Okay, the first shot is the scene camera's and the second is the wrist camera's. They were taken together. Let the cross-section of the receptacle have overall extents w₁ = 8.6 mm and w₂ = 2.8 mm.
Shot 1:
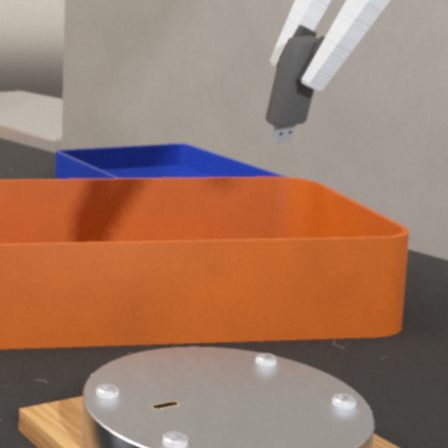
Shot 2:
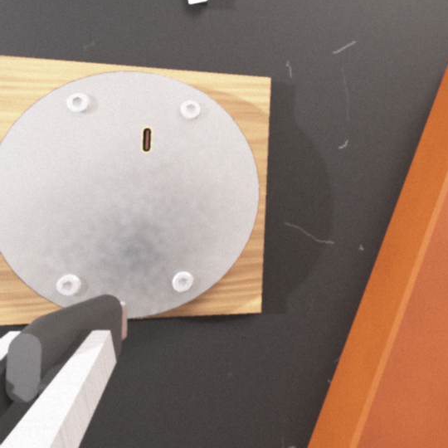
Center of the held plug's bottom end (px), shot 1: [280, 140]
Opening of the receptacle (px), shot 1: [165, 405]
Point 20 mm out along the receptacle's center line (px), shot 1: [167, 341]
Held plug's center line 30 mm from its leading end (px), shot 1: [302, 51]
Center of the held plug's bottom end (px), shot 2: [121, 320]
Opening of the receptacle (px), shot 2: [146, 139]
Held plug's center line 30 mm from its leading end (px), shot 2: [37, 361]
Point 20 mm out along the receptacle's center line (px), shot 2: [139, 137]
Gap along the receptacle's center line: 77.0 mm
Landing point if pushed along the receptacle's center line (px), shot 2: [155, 261]
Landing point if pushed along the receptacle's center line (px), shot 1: [267, 376]
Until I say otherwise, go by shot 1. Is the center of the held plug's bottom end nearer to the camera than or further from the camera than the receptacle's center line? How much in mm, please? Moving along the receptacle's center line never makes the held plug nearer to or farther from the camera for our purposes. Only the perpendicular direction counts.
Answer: Further, 30.1 mm
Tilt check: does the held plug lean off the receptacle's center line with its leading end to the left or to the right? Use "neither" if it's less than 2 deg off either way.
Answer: Left
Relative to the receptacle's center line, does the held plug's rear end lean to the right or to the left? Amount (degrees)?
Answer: Right, 8 deg
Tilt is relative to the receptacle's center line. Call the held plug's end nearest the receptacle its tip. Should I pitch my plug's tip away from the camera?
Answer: No.
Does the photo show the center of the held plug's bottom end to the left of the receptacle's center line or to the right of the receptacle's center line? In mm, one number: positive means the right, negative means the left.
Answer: 30.5
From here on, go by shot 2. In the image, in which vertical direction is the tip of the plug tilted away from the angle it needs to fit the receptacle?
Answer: Down
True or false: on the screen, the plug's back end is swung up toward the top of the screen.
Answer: True
